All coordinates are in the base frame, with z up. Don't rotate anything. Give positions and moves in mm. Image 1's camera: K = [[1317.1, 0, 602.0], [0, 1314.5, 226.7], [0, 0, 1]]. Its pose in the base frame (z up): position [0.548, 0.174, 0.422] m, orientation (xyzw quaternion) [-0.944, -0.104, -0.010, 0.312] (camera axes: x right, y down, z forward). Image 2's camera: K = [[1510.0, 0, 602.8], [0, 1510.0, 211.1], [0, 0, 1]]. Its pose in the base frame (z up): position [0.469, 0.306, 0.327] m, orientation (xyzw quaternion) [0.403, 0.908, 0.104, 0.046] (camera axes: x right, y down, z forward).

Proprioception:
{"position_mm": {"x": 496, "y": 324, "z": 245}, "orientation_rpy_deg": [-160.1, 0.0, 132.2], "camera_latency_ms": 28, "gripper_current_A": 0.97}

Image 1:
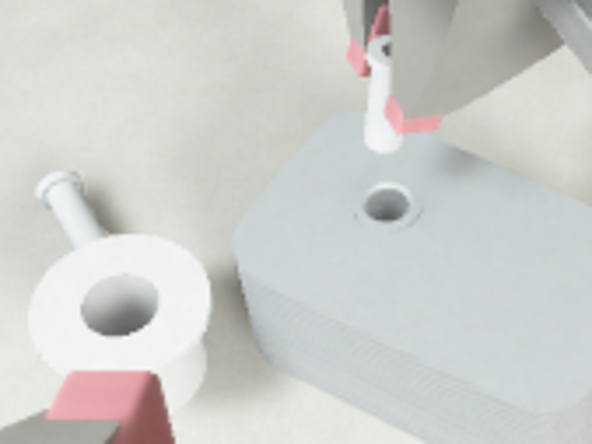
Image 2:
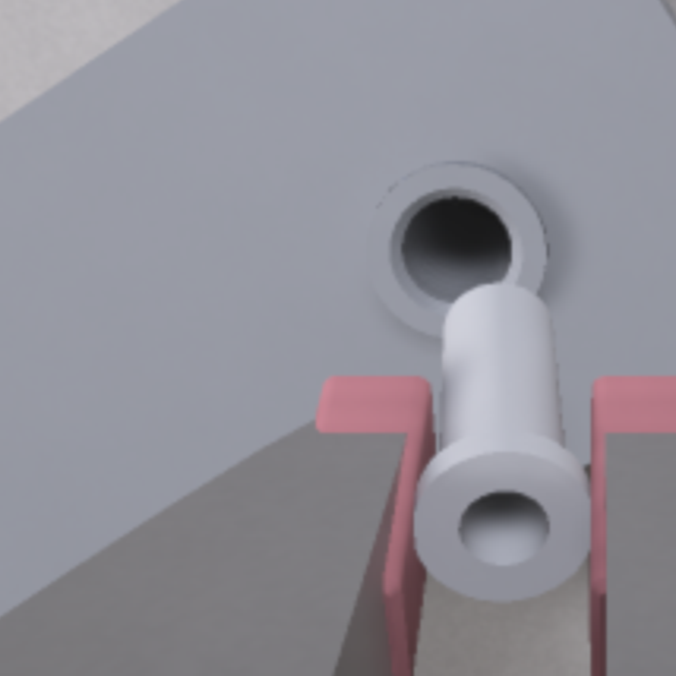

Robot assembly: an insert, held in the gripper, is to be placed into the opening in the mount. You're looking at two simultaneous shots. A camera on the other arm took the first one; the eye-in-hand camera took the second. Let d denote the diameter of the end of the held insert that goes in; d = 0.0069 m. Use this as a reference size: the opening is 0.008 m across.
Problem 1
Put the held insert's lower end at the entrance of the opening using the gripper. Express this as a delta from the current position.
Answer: {"x": 1, "y": -4, "z": -13}
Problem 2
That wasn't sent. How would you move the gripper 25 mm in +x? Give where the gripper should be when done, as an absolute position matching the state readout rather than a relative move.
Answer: {"x": 521, "y": 324, "z": 245}
